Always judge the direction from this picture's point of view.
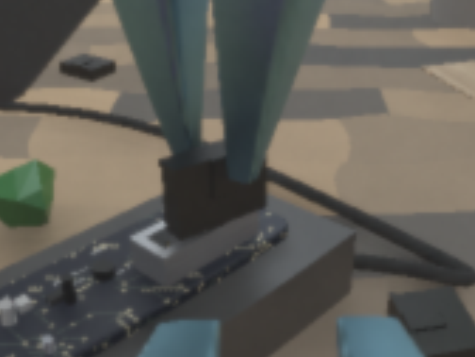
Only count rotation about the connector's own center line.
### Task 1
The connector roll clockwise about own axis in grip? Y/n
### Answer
yes

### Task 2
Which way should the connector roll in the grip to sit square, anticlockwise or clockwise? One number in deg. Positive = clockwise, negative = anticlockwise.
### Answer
-20
